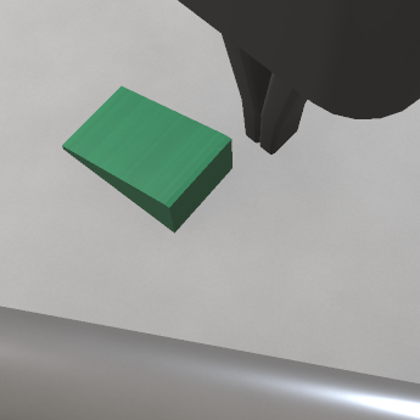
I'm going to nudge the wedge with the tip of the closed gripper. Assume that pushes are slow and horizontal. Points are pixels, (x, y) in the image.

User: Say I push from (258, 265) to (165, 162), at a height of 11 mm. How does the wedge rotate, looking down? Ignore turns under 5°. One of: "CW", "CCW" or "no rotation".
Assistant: no rotation
